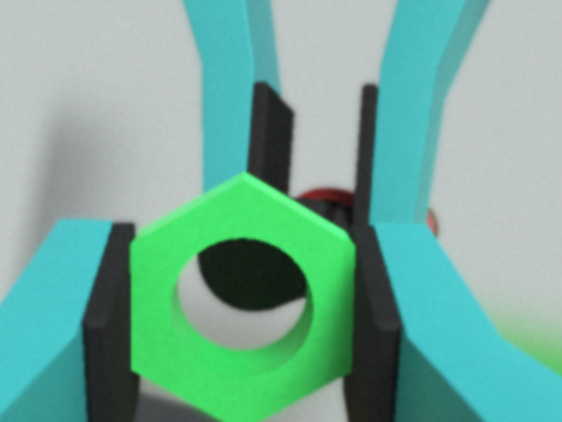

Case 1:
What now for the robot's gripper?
Tilt the held nut's back end 14° left and 6° up in the image, pivoting on its leading end. Shift the held nut 3.0 mm up in the image. Then push it straight on.
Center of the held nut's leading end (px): x=242, y=287
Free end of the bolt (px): x=251, y=254
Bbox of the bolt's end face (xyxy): [196, 196, 308, 312]
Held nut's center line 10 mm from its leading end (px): x=242, y=308
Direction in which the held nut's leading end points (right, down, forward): [-0.01, -0.16, 0.99]
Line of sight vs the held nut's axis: 10°
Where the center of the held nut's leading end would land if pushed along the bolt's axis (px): x=250, y=285
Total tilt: 16°
